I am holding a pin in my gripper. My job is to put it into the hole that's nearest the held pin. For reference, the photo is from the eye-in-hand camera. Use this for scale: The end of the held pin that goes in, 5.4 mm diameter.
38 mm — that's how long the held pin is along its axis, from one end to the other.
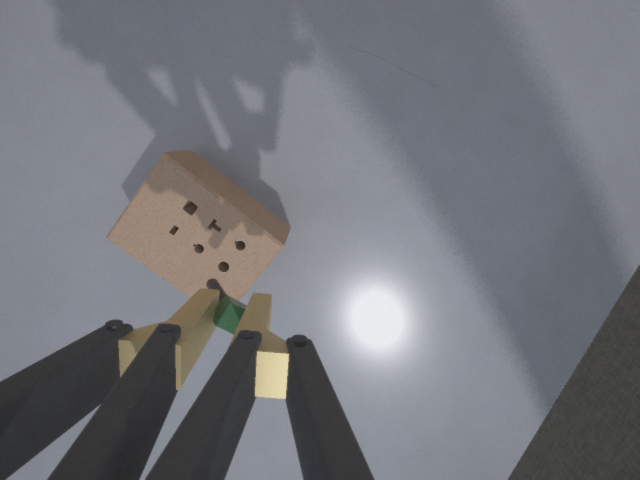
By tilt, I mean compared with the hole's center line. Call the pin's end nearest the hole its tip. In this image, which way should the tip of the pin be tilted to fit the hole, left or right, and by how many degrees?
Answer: Right, 27.1 degrees

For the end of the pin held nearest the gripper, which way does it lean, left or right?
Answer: right
